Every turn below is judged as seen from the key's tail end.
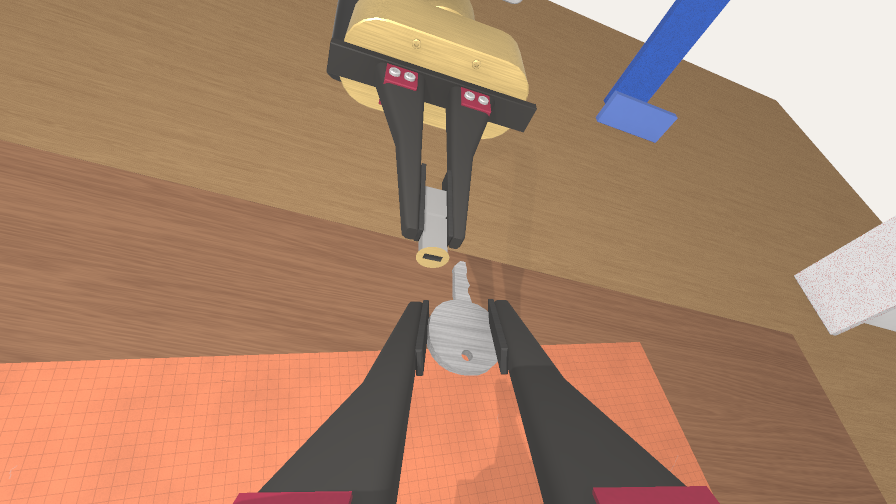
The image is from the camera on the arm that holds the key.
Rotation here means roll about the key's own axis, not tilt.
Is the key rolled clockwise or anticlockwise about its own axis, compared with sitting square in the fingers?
Clockwise
